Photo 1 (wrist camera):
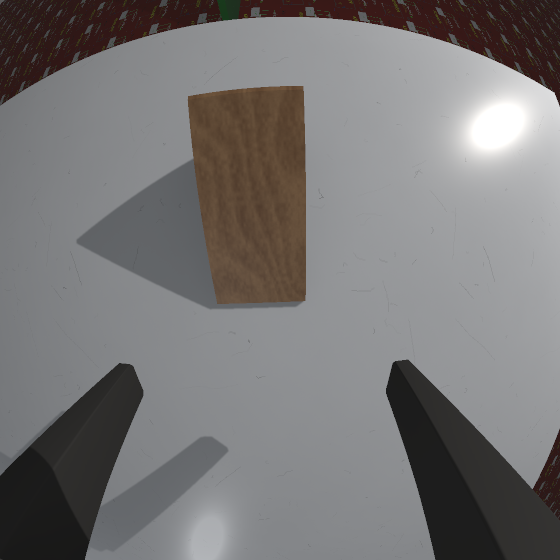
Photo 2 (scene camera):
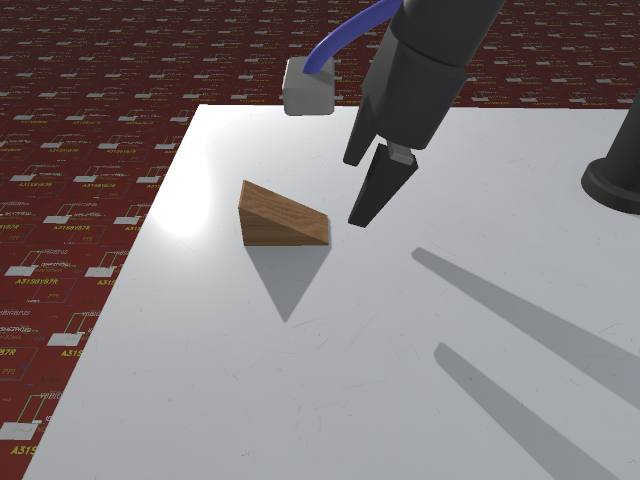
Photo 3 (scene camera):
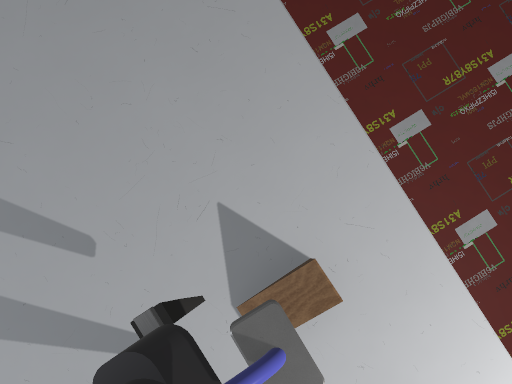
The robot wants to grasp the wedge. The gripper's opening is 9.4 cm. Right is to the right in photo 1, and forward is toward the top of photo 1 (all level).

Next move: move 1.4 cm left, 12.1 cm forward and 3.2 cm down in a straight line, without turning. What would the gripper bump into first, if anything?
Nothing
